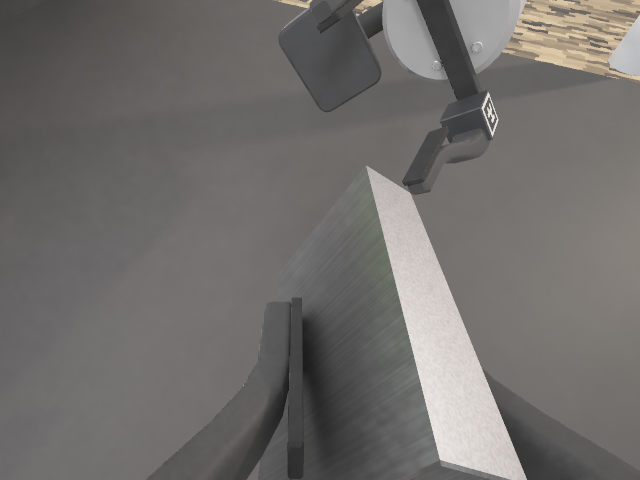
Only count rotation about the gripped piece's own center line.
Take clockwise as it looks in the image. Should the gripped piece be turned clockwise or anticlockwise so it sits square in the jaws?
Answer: Anticlockwise
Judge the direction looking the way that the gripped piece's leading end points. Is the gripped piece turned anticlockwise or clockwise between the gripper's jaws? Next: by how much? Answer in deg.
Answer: Clockwise, 31°
